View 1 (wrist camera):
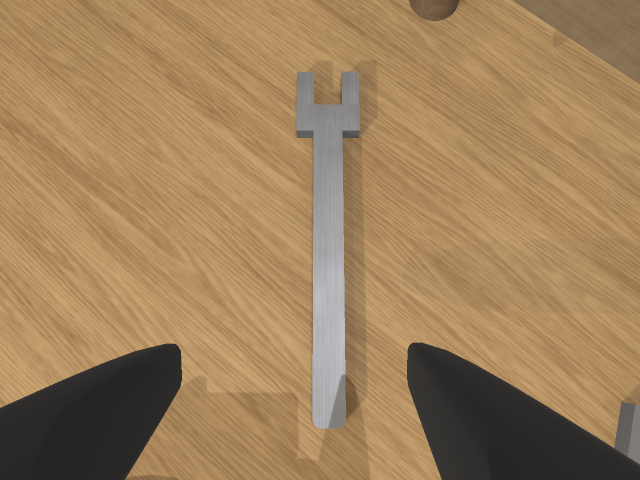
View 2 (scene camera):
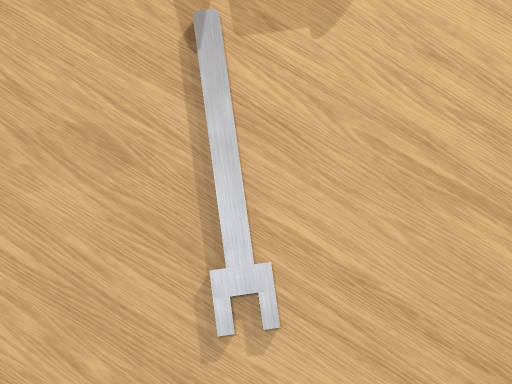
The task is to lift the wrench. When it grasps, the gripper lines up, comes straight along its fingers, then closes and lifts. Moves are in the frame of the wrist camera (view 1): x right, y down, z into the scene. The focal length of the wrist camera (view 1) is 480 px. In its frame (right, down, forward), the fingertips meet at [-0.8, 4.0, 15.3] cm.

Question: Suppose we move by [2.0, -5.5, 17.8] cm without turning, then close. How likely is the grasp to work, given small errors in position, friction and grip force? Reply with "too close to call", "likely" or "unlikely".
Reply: likely

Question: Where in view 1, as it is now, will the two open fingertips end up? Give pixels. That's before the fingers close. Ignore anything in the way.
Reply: [284, 217] and [389, 217]
